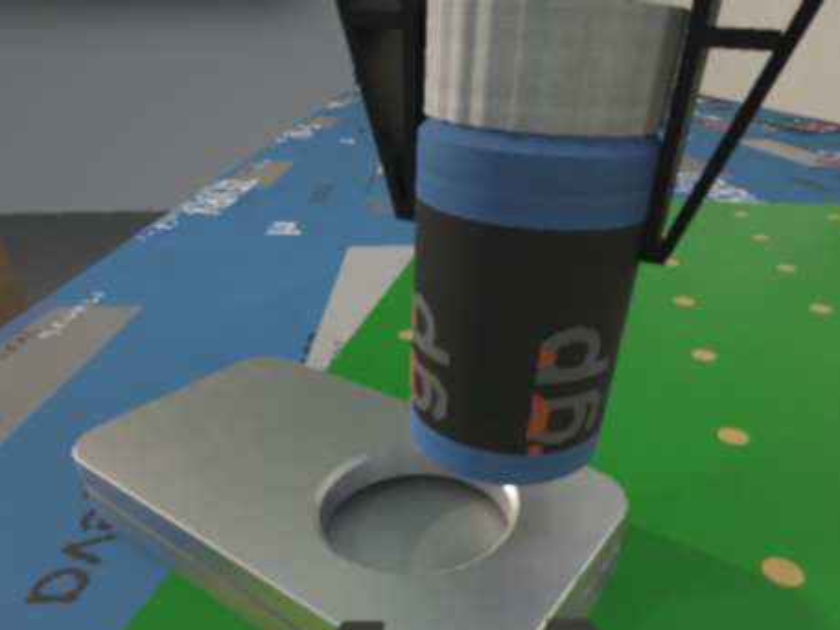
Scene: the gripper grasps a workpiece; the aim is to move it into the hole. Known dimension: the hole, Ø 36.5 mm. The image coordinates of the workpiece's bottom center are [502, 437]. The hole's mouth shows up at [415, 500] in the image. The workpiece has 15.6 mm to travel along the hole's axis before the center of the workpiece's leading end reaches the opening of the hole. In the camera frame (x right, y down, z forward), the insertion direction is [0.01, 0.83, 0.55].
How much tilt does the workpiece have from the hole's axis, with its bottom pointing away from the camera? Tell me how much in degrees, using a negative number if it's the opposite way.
0

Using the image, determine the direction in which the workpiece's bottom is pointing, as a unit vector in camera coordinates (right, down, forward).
[-0.05, 0.83, 0.55]

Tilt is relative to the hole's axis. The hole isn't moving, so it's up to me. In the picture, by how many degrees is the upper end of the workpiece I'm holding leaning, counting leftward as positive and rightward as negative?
-4°

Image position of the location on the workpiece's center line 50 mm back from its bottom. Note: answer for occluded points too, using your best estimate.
[543, 107]

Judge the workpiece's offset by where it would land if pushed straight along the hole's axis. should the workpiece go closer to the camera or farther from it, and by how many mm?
farther from the camera, 2.1 mm

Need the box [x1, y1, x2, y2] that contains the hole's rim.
[318, 446, 511, 569]

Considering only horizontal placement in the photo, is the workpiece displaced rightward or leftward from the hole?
It's displaced rightward.

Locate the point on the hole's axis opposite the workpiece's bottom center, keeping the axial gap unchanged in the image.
[412, 430]

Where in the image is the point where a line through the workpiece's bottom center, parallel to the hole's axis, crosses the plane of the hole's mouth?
[498, 507]

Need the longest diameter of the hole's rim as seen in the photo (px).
194 px

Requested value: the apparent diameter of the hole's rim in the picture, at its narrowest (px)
123 px

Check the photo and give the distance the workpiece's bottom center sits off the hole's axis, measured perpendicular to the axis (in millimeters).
15.7 mm
